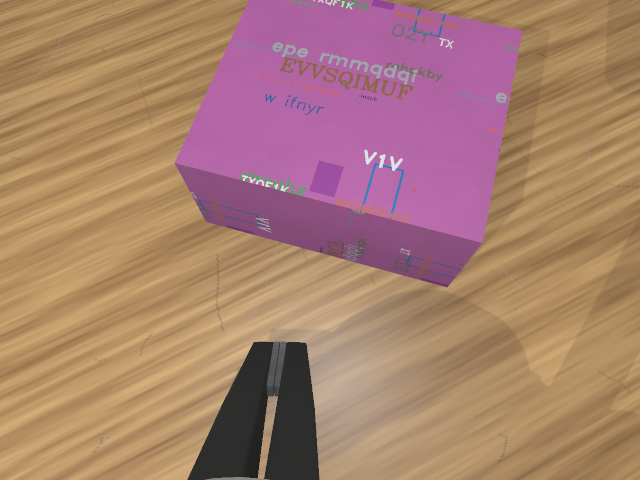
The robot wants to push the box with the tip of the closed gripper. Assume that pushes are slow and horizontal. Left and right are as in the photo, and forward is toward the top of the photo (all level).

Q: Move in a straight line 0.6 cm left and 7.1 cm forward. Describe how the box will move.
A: It slides, and turns clockwise by about 20° (seen from above).
